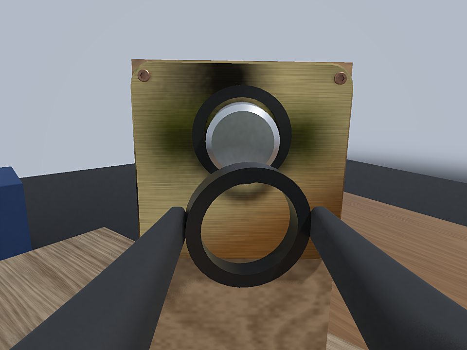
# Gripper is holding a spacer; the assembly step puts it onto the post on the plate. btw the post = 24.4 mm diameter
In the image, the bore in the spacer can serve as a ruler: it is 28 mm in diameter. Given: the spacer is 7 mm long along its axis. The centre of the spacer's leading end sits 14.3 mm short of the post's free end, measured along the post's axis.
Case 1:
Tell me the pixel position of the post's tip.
[242, 142]
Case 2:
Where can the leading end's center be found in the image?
[245, 220]
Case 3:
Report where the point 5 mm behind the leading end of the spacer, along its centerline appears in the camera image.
[249, 227]
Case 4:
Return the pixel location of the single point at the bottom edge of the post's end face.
[242, 173]
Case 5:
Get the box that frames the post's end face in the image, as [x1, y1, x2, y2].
[211, 111, 274, 173]
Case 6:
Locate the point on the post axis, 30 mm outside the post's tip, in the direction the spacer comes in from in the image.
[246, 162]
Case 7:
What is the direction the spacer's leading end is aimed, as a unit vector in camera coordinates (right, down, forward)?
[-0.19, -0.26, 0.95]
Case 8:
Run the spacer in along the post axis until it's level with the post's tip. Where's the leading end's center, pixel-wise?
[243, 205]
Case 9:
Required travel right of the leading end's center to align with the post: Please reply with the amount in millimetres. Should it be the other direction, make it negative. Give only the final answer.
-0.5
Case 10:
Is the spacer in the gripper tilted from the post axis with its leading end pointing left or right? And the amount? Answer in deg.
Left, 11°
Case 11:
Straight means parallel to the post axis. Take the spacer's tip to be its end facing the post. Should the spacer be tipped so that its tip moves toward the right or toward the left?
Its tip should move toward the right.
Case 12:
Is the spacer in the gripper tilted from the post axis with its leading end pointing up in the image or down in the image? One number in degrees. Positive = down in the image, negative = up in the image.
-1
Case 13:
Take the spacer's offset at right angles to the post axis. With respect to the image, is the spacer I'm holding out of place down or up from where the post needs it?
down
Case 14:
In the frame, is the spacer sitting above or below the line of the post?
Below
